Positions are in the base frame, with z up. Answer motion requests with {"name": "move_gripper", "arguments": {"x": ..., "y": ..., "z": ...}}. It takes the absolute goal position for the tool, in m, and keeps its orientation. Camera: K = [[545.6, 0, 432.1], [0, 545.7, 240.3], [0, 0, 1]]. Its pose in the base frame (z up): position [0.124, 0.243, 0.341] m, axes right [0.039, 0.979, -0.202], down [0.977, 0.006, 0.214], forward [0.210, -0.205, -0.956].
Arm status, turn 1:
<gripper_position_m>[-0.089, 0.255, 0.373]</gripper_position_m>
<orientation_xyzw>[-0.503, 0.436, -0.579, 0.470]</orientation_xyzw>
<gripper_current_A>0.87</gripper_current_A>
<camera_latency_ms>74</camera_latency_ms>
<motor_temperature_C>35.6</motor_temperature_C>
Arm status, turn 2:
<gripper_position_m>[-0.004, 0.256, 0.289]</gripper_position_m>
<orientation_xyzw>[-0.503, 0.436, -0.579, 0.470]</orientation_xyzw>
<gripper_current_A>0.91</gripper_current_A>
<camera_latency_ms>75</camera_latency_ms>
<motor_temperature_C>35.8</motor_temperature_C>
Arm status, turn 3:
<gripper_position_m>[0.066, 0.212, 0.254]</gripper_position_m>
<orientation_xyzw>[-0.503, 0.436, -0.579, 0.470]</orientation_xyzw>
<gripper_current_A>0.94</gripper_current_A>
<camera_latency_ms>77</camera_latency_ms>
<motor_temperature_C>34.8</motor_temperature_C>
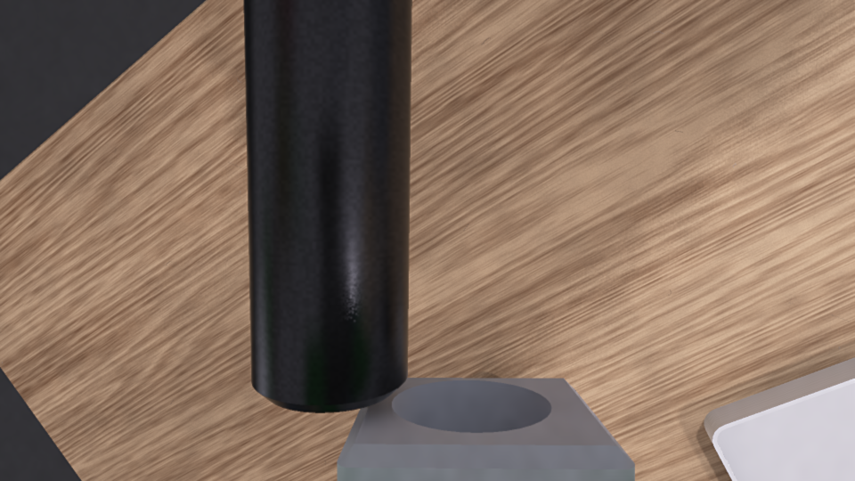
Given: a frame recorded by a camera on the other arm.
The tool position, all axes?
[0.066, 0.212, 0.254]
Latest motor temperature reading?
34.8 C
